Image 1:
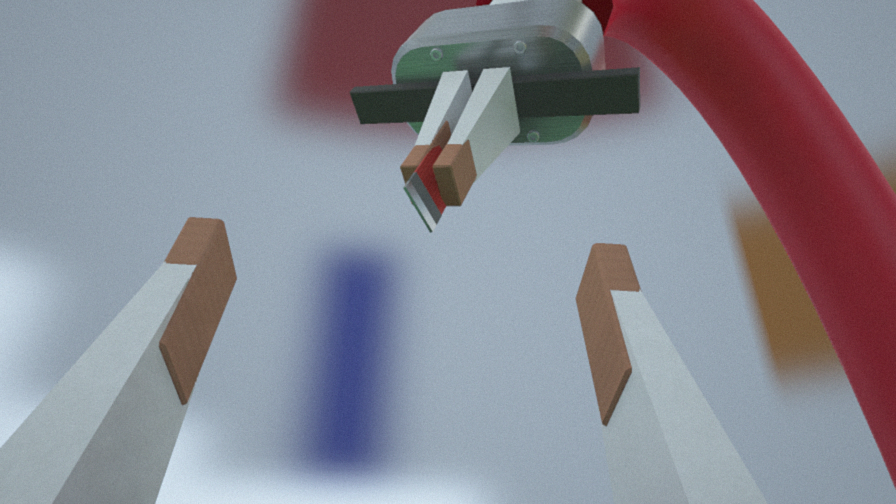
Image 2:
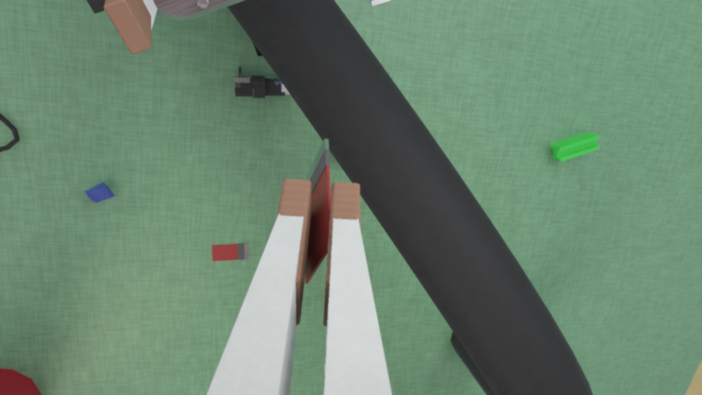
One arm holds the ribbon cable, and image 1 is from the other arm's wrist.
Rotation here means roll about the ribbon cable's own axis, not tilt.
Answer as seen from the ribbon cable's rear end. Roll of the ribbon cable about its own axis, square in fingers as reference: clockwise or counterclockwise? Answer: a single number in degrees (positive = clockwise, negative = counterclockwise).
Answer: 19
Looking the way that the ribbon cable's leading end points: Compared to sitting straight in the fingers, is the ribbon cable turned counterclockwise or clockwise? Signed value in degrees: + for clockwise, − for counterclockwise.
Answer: 19
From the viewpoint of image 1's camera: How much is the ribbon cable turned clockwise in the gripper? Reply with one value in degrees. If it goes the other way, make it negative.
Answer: -19
